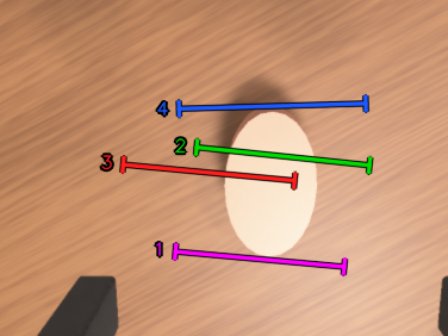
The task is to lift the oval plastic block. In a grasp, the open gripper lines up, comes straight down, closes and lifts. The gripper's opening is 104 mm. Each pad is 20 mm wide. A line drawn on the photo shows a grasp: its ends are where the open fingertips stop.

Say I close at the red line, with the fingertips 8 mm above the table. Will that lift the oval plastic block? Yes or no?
No
